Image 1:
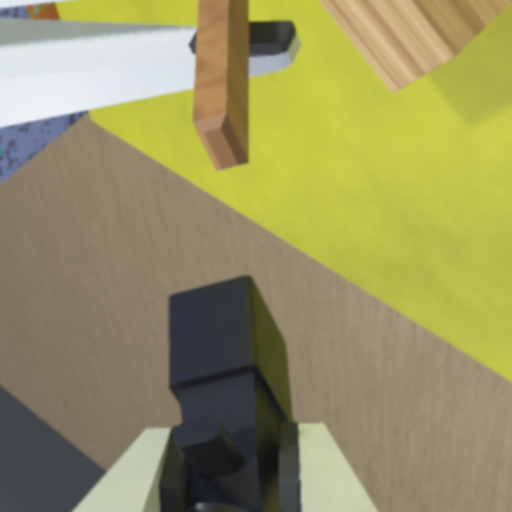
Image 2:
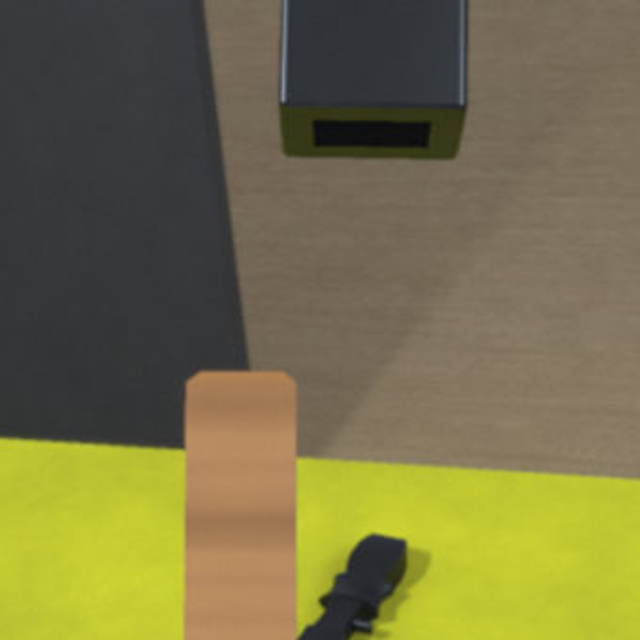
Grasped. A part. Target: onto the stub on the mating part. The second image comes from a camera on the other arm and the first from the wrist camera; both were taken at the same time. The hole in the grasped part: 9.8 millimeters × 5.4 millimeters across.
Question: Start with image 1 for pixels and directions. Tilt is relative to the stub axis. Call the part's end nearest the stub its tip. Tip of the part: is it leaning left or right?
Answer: Left.

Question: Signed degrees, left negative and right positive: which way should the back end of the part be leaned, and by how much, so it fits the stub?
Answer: -3°

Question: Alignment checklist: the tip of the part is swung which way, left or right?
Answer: left

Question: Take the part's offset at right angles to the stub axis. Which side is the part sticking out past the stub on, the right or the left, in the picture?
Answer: right

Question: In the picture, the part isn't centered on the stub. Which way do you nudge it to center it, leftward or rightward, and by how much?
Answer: Leftward, 1 mm

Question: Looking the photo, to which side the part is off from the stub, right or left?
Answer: Right

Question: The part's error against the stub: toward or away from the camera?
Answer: Away

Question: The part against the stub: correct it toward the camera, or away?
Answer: toward the camera

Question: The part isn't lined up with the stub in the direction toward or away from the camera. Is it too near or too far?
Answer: Too far

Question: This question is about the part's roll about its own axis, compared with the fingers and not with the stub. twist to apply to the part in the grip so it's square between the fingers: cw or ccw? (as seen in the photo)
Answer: cw

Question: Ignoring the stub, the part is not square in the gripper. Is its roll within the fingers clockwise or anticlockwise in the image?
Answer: Anticlockwise
